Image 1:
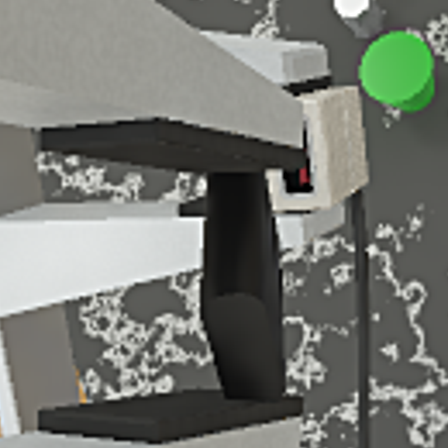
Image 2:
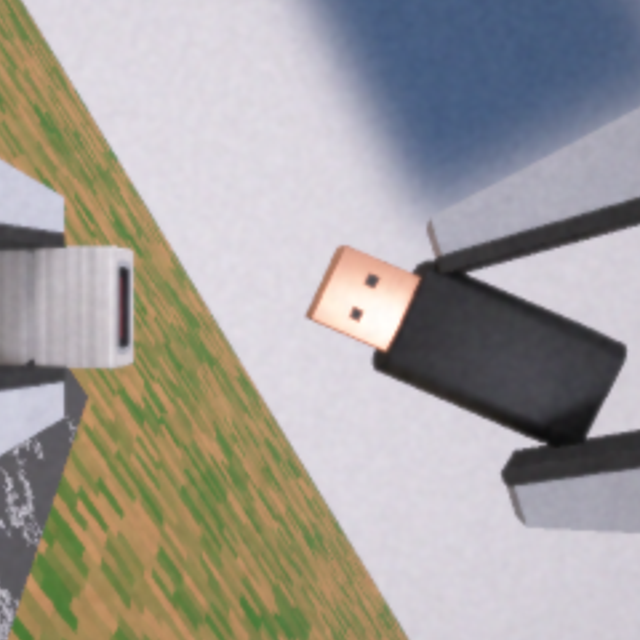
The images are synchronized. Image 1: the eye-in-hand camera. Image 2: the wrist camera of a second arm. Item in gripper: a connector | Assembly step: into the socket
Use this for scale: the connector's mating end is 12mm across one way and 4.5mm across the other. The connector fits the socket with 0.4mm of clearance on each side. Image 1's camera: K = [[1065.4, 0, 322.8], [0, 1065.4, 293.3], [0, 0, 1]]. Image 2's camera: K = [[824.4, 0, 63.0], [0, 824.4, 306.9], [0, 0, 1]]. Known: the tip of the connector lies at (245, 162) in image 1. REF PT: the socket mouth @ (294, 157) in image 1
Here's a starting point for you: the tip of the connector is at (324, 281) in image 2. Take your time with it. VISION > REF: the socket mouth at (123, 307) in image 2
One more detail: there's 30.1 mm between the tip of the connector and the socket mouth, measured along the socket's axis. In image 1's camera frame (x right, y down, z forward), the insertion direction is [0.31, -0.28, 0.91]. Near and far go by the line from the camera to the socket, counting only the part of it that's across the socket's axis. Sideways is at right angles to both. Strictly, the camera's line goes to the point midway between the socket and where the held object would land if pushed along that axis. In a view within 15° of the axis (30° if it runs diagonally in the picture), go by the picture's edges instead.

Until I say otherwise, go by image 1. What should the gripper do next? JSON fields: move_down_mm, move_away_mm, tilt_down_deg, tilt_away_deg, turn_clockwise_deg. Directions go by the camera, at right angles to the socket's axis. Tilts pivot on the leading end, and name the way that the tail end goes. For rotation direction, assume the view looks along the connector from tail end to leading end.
{"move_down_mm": 2.5, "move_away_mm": 4.5, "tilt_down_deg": -28, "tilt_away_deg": 9, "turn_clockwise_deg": -1}
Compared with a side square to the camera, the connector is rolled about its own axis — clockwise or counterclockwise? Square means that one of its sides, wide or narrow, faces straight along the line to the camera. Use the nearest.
counterclockwise
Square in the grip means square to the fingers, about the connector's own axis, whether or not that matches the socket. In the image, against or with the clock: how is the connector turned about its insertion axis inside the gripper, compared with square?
against the clock
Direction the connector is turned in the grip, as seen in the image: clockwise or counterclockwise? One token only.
counterclockwise
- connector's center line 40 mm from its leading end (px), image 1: (244, 343)
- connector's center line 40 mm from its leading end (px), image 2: (579, 391)
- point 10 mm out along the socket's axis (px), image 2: (185, 307)
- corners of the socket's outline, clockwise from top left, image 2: (118, 266), (128, 267), (128, 346), (118, 348)
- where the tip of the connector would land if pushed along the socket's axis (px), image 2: (130, 283)
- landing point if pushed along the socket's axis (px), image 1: (311, 133)
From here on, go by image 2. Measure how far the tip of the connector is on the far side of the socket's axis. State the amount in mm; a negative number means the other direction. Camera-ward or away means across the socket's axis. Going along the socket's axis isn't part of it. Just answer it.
4
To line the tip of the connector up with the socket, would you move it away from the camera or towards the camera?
towards
